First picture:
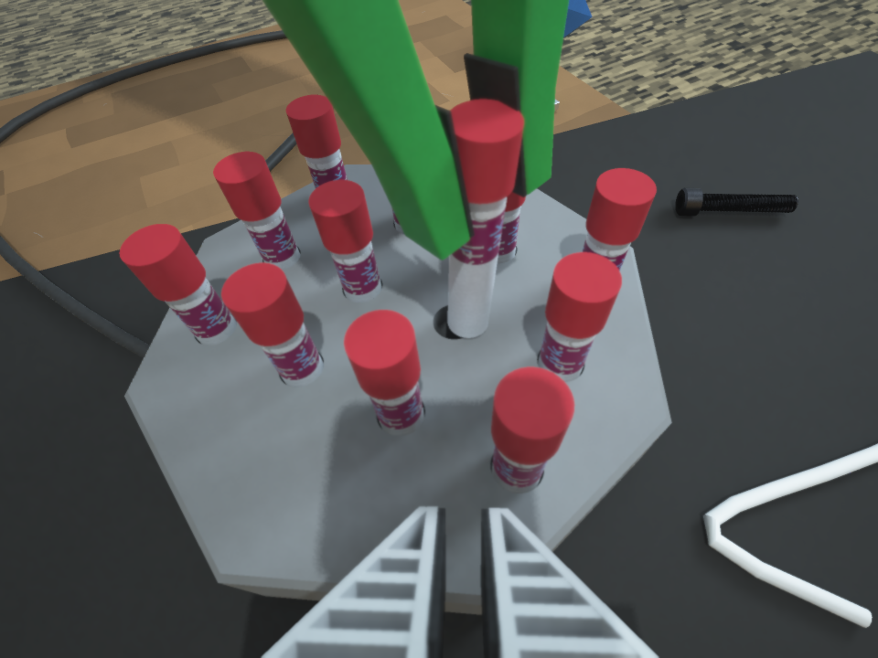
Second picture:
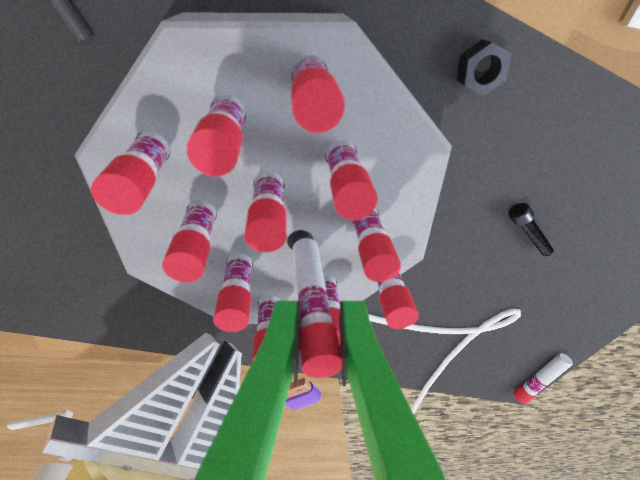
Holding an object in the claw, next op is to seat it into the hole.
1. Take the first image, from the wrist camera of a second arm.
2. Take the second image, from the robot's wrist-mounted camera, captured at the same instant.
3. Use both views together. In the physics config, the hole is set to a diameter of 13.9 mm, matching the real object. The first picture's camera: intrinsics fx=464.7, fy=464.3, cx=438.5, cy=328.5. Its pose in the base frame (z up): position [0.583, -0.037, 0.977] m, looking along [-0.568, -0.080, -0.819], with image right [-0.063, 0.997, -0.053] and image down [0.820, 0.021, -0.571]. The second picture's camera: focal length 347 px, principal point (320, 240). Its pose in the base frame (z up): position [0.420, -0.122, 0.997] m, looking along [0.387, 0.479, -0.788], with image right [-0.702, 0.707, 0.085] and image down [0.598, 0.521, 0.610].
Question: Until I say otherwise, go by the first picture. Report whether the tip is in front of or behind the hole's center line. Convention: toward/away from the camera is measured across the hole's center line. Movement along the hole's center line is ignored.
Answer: In front
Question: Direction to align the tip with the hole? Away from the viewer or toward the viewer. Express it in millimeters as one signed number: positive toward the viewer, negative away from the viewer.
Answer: -1
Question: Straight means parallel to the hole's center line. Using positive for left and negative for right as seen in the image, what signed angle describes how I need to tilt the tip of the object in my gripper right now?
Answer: -3.0°
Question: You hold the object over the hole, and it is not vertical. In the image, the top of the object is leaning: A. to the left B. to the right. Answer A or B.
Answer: B
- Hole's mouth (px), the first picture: (454, 321)
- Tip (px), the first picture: (467, 323)
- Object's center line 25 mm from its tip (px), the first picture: (472, 269)
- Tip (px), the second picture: (305, 246)
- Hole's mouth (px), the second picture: (300, 241)
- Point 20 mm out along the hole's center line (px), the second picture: (302, 267)
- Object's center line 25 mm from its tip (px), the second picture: (310, 281)
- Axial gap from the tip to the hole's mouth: 0 mm
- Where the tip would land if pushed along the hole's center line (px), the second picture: (305, 246)
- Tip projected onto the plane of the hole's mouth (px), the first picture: (467, 323)
